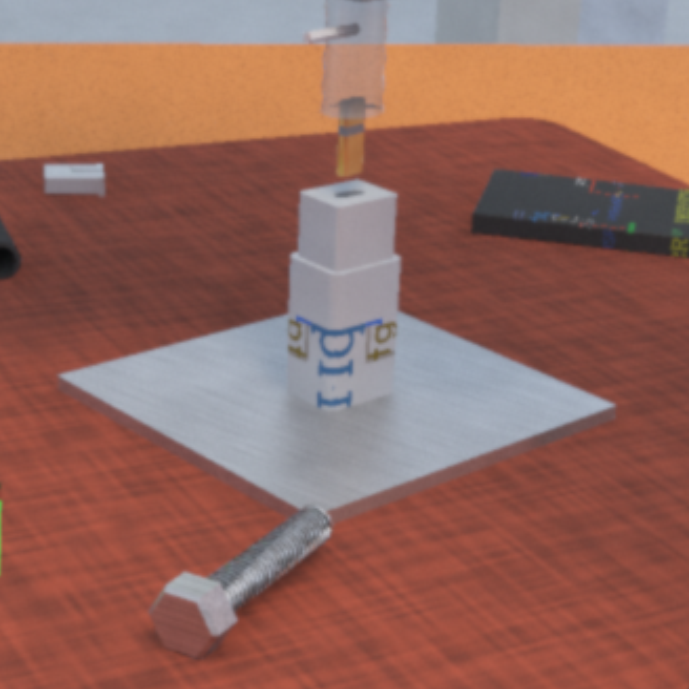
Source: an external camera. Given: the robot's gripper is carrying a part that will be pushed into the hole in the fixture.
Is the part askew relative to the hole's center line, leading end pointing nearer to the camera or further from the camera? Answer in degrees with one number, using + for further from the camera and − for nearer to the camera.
0

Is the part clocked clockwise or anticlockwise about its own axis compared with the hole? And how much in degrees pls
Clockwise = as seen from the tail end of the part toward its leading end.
Can't tell exactly from this view: probably between 14° clockwise and 17° anticlockwise. A closer look or another angle would help.

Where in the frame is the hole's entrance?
[348, 193]

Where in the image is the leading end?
[349, 173]

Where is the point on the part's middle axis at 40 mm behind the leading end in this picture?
[356, 23]

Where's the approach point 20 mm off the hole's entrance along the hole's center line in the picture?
[351, 120]

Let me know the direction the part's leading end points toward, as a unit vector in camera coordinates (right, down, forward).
[-0.08, 0.91, 0.41]

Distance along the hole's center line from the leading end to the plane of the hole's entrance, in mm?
5.6 mm

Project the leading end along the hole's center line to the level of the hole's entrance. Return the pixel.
[348, 193]

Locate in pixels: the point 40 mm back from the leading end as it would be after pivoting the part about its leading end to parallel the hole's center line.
[355, 23]
